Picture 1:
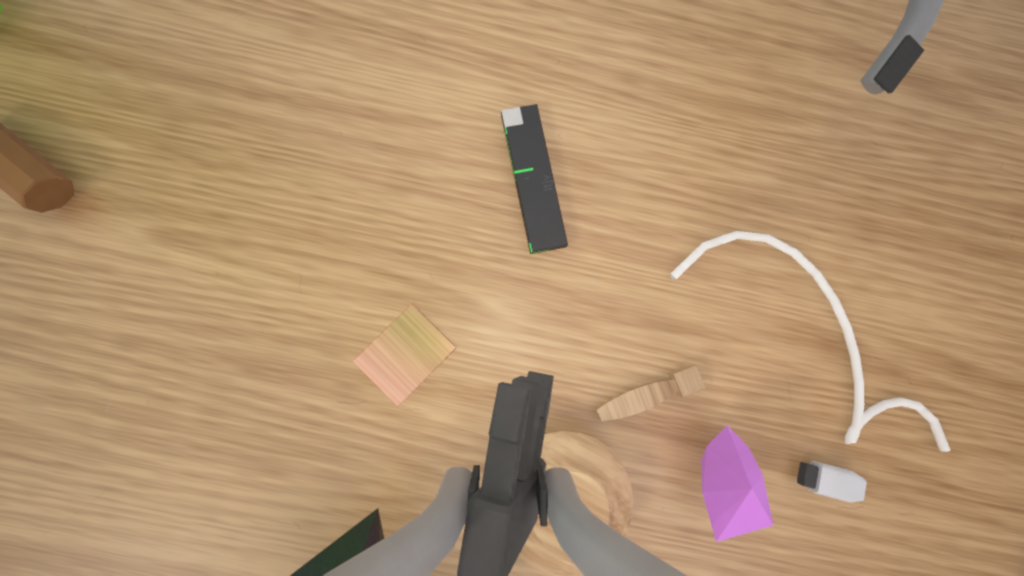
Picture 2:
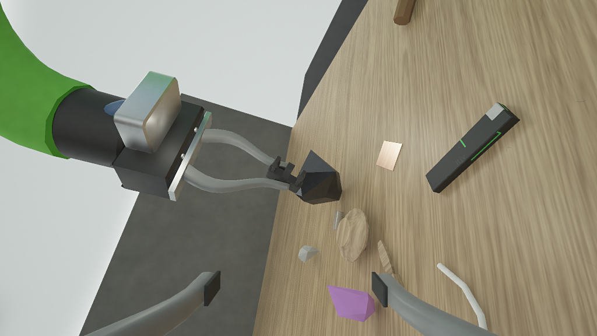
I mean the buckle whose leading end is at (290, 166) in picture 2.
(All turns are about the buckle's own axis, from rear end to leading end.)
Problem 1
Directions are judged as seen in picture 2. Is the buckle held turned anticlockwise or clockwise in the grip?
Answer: clockwise

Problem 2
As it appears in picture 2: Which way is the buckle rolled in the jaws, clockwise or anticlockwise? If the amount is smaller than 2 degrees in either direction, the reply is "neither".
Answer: clockwise
